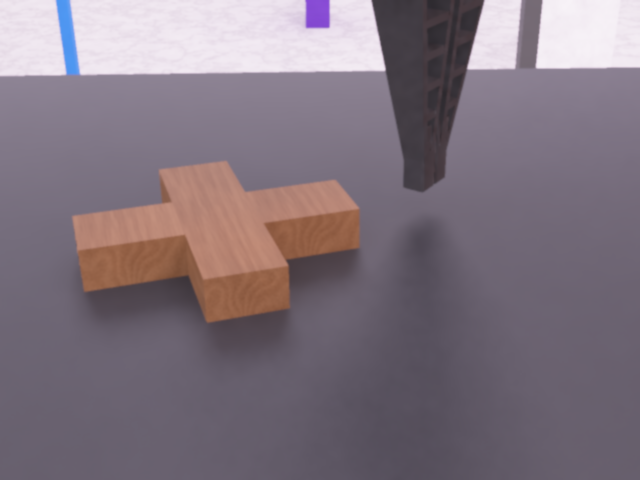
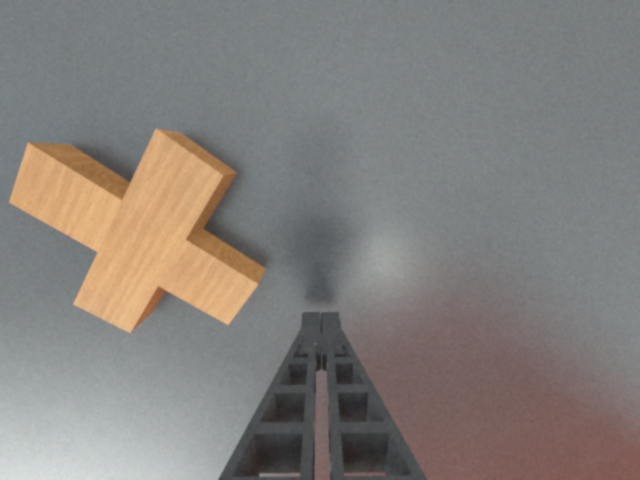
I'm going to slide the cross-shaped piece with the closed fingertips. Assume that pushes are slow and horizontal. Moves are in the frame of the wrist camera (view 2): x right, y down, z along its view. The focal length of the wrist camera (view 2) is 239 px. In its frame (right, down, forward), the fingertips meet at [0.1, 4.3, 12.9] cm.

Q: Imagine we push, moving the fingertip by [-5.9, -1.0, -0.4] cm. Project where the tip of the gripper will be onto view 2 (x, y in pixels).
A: [208, 302]

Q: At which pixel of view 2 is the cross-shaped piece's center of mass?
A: [153, 239]

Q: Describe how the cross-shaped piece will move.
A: It slides, and turns clockwise by about 15° (seen from above).
